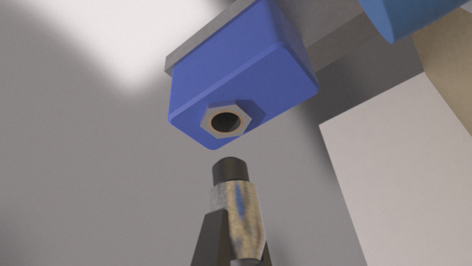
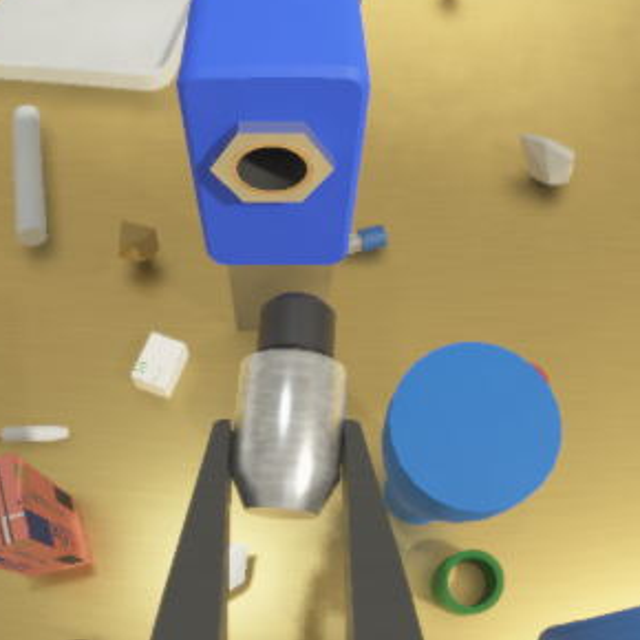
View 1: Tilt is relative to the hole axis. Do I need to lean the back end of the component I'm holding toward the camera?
Yes.

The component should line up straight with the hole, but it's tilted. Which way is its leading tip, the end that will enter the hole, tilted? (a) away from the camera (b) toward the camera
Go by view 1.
b

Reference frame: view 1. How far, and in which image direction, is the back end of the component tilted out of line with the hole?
3° to the right

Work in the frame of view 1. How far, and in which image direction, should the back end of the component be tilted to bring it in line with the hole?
3° to the left

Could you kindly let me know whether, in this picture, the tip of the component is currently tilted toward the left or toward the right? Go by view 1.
The tip is tilted toward the left.

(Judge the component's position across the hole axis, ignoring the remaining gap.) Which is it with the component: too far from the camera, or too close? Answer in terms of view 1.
Too close to the camera, 7.2 mm.

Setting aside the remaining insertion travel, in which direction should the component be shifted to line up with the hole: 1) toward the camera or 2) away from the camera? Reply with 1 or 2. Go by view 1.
2
